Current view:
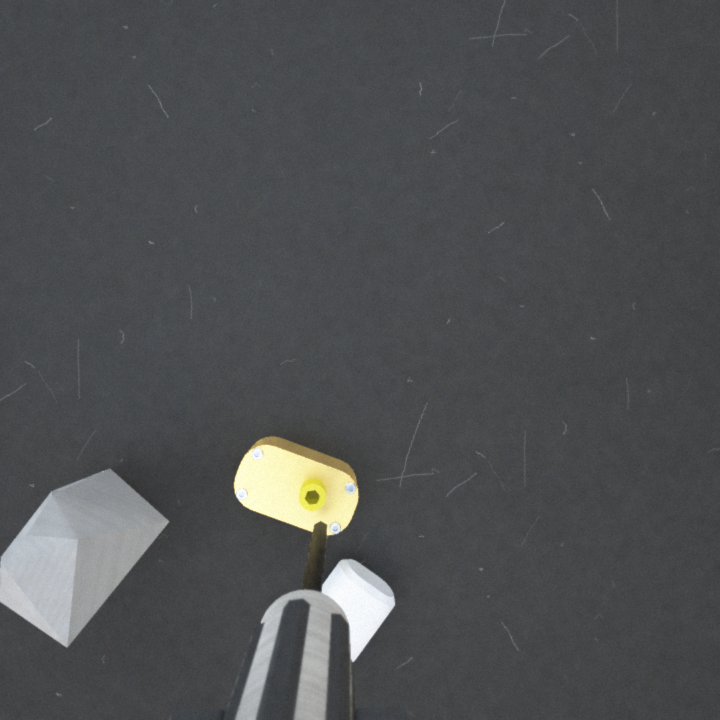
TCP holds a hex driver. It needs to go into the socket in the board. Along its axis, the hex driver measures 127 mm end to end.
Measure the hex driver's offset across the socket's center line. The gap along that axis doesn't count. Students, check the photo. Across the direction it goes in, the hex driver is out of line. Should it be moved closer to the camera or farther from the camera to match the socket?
Closer

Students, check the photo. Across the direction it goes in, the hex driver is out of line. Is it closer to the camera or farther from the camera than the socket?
Farther

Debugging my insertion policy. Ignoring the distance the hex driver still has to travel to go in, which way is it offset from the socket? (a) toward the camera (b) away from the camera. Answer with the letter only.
b

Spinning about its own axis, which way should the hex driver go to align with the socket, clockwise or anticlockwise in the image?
It should go clockwise.

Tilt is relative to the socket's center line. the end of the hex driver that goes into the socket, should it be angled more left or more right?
left

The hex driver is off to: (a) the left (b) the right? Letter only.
b

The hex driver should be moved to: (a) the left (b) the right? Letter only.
a

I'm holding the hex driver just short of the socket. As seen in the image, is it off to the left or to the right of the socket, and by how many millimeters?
To the right, 5 mm
